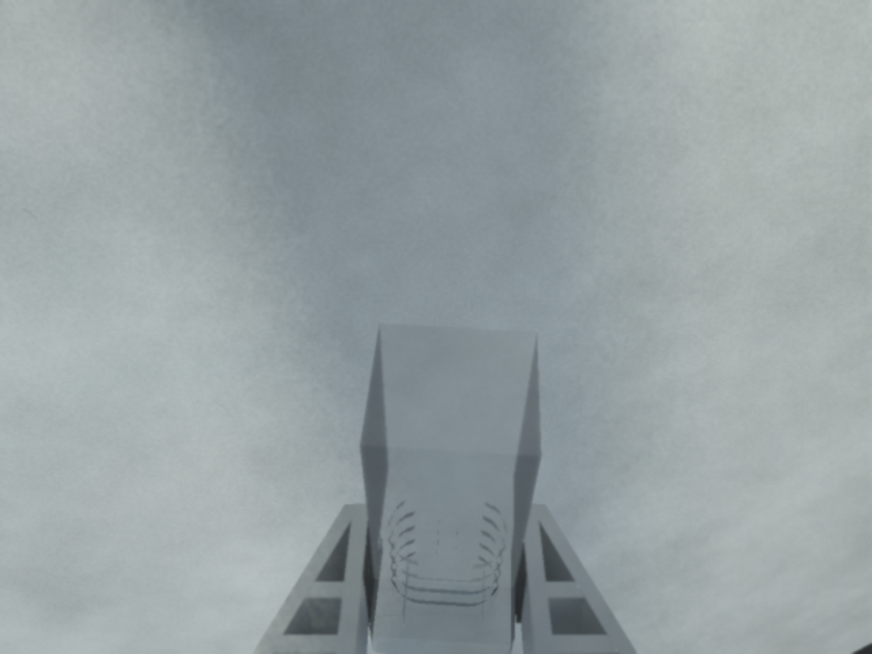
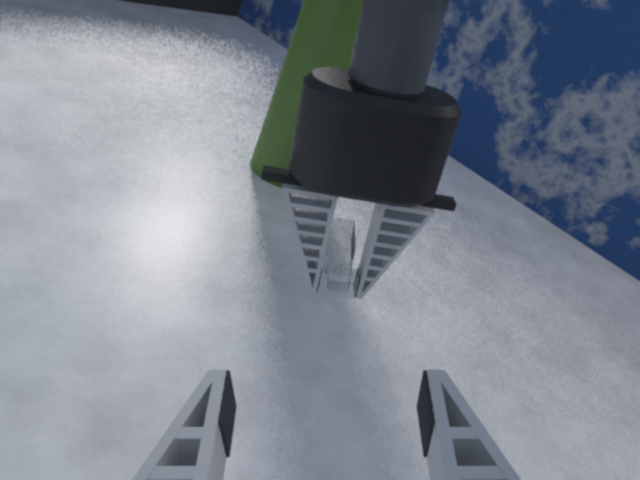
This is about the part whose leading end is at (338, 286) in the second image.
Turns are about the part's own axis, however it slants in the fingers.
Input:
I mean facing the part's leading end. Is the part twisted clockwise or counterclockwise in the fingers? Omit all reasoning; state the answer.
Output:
counterclockwise
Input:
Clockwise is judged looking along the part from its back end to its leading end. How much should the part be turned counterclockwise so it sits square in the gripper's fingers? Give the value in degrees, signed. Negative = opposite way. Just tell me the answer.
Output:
3.3
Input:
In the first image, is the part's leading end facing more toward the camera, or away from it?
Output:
away
